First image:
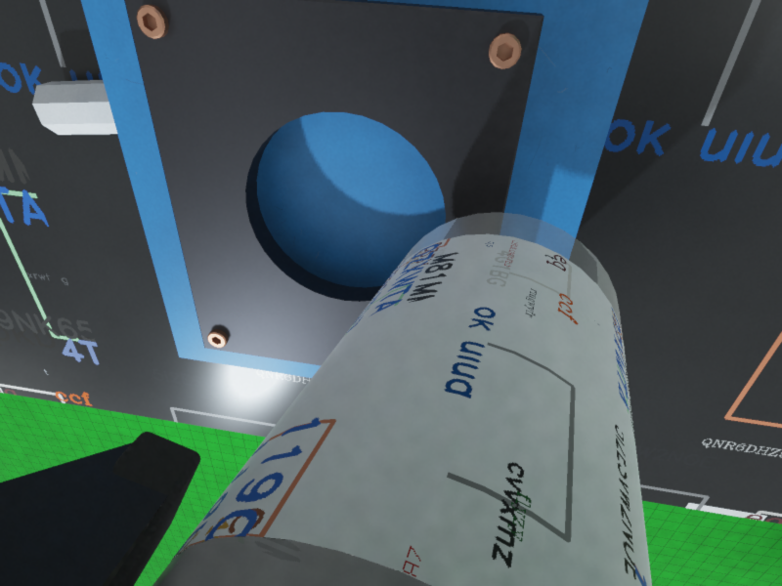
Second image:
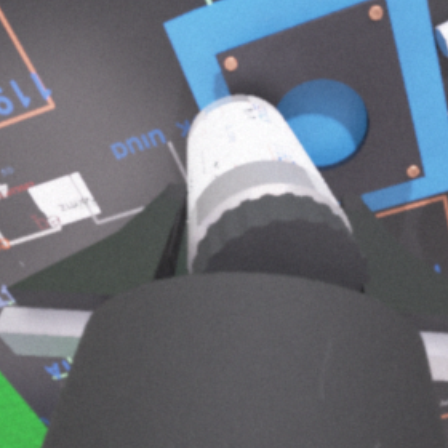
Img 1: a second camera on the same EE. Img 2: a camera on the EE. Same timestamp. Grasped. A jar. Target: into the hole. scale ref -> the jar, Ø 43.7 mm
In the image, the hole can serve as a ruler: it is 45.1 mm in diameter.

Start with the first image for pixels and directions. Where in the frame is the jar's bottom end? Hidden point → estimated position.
x=499, y=313
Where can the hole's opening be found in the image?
x=343, y=217
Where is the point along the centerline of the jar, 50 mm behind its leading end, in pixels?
x=434, y=530
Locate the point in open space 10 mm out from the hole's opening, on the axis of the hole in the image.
x=331, y=238
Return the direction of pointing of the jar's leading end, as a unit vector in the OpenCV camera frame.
[0.33, -0.47, 0.82]
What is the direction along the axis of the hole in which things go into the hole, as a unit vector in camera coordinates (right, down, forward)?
[0.16, -0.56, 0.81]
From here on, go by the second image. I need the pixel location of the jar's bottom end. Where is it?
x=238, y=142
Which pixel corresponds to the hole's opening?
x=320, y=127
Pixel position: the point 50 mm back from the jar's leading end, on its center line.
x=255, y=198
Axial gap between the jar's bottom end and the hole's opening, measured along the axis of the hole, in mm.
14.2 mm
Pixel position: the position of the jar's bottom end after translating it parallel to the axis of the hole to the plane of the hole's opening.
x=241, y=131
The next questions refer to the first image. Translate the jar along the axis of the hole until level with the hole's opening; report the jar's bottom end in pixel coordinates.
x=497, y=276
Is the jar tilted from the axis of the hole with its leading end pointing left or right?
Right
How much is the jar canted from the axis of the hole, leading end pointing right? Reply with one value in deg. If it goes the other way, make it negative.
11
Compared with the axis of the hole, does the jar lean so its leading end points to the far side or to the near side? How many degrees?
Far side, 3°
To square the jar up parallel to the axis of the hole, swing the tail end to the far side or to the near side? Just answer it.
Far side
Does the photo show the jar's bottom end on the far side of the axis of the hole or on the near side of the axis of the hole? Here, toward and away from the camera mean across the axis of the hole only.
Far side
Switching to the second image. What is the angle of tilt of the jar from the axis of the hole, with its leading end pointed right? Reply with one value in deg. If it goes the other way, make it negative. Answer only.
-11
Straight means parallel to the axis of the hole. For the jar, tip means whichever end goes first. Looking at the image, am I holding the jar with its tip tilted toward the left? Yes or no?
Yes
